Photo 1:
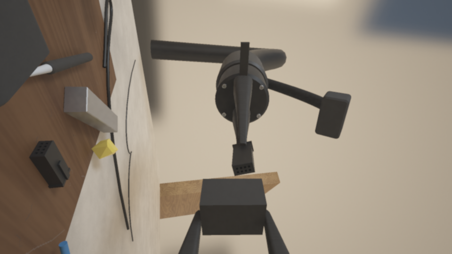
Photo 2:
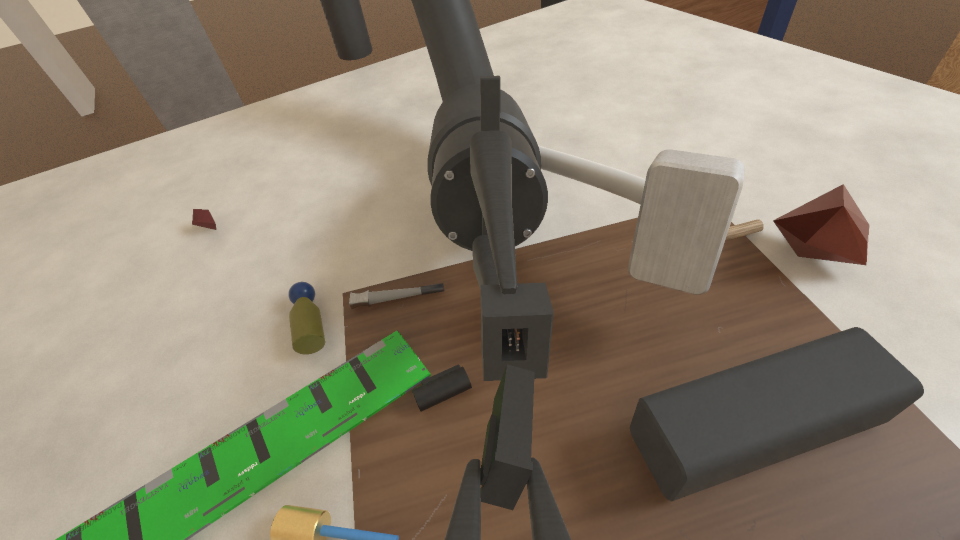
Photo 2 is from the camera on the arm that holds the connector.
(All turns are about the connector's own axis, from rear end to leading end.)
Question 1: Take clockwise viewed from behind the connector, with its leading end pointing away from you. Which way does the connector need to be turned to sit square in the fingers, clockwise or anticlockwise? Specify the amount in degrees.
Anticlockwise, 16°
